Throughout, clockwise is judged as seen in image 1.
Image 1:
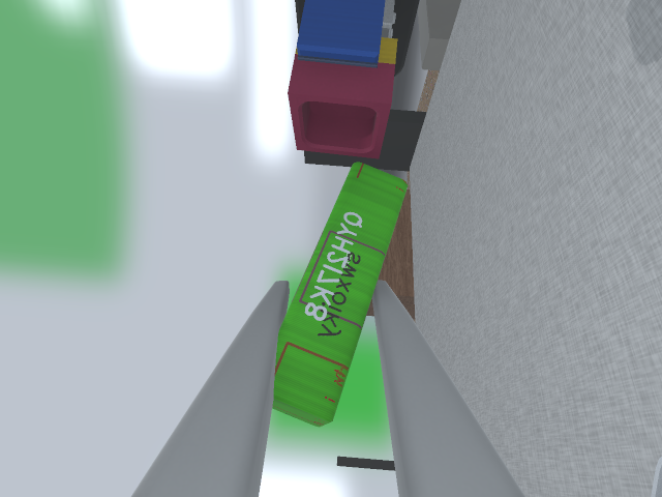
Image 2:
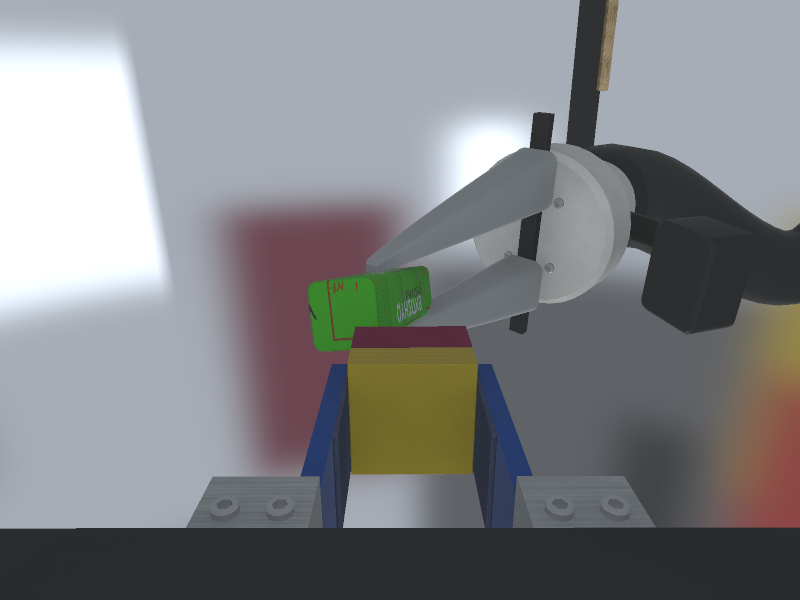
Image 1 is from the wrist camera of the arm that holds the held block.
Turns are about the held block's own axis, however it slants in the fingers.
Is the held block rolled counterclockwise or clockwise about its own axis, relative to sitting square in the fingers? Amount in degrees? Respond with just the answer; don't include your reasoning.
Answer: Clockwise, 12 deg

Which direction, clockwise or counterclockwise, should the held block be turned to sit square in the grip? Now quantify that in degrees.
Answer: Counterclockwise, 12 deg
